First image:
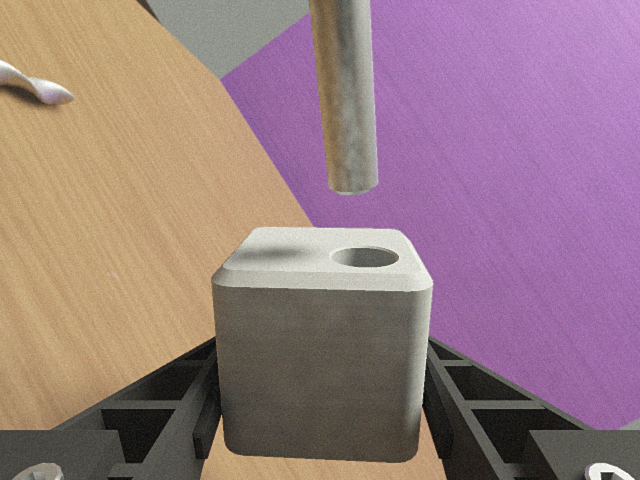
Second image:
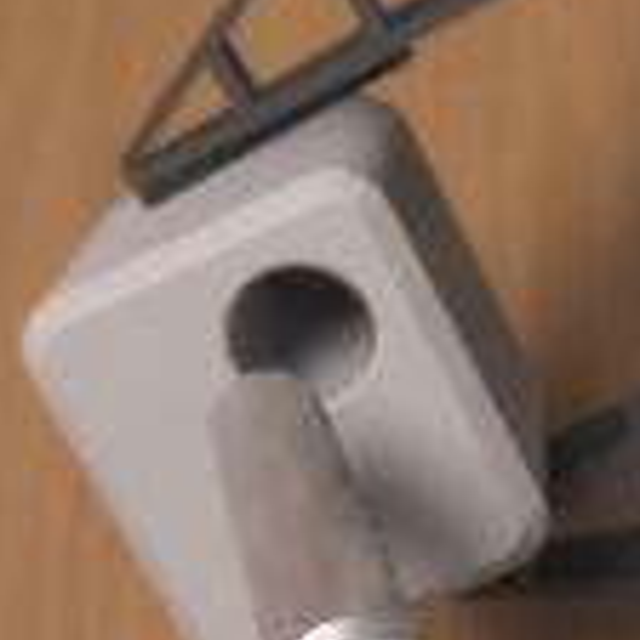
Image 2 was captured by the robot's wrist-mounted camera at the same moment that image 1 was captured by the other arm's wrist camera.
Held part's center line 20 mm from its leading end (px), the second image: (301, 525)
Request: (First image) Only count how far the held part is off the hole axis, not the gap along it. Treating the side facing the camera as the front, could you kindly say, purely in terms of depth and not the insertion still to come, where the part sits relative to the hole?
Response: Behind it
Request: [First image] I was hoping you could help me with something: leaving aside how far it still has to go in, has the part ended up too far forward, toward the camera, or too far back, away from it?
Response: back
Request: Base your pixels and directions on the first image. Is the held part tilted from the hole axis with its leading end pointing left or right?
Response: Right
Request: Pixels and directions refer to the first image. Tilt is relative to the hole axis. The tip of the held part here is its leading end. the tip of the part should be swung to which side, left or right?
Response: left
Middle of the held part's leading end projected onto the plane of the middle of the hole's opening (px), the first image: (351, 250)
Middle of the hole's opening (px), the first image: (363, 255)
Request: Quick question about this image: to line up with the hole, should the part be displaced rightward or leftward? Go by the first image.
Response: It should be displaced rightward.
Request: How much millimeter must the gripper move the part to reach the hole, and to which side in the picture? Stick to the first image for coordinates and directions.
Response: 2 mm to the right
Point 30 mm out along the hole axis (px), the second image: (258, 474)
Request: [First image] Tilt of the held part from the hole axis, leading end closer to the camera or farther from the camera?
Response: Farther
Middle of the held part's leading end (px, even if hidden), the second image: (267, 423)
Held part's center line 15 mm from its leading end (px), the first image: (346, 97)
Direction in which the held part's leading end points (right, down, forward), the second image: [-0.20, -0.34, 0.92]
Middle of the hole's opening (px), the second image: (301, 338)
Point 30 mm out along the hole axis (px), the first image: (370, 69)
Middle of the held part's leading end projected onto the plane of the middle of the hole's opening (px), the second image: (282, 375)
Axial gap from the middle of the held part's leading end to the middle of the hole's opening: 1.1 cm
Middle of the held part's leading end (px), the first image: (353, 188)
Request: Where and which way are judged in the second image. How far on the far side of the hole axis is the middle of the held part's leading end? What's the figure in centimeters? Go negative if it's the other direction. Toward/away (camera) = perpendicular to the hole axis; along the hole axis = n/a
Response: 0.3
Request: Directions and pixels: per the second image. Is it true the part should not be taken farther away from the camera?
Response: Yes
